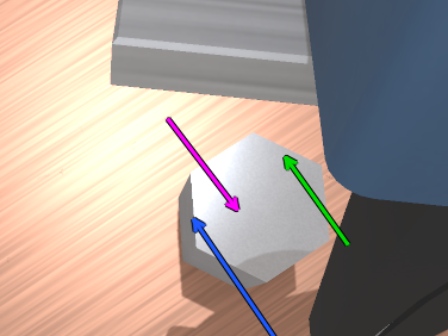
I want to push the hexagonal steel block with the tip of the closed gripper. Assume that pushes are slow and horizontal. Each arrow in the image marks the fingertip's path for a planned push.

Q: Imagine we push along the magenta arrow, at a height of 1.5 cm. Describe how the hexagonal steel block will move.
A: It slides along with almost no turn.
